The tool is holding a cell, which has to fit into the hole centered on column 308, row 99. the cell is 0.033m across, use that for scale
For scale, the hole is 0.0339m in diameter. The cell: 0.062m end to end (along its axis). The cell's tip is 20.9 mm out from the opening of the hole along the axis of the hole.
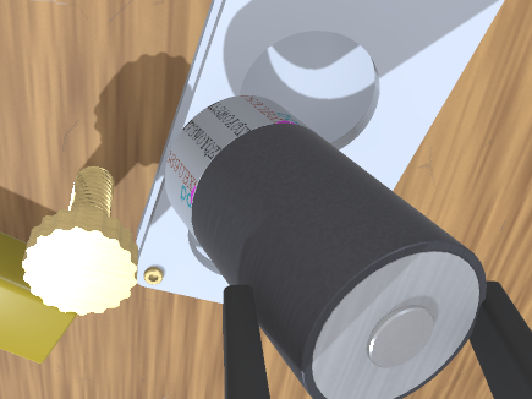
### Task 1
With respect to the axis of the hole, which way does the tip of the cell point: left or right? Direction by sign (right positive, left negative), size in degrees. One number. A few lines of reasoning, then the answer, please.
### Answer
Tip at (233, 165)
50 mm back along its center line: (358, 293)
If it were straight, that would be at (254, 324)
The difference has a component of 107.9 px right
At about 6.1 px/mm, that's 107.9 / 6.1 = 17.7 mm
Its rear end leans asin(17.7 / 50) = 21° that way, so its tip points left
Final answer: -21
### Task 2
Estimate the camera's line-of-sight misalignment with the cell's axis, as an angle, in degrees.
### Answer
36°
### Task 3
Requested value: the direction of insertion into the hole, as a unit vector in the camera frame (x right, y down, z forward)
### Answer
[-0.01, -0.62, 0.78]
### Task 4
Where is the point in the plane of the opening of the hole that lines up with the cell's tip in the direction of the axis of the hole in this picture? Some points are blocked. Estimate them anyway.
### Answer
(227, 121)
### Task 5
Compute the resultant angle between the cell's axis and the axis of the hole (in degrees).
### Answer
21°
